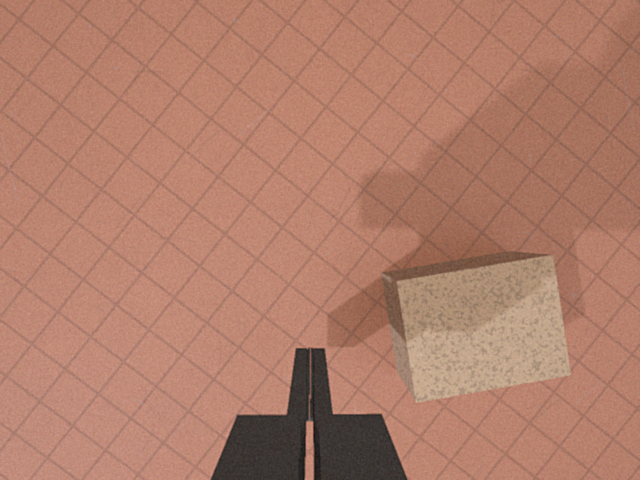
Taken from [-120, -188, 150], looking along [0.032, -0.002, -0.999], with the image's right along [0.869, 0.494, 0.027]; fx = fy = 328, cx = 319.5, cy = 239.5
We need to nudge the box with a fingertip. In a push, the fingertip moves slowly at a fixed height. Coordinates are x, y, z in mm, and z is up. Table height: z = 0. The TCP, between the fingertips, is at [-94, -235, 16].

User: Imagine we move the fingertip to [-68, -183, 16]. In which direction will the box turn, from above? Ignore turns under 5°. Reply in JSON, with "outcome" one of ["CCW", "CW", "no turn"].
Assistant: {"outcome": "CW"}

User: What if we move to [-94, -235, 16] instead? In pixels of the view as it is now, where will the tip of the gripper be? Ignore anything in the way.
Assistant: [309, 366]

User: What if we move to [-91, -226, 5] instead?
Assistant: [325, 340]

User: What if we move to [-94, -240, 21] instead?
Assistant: [303, 381]
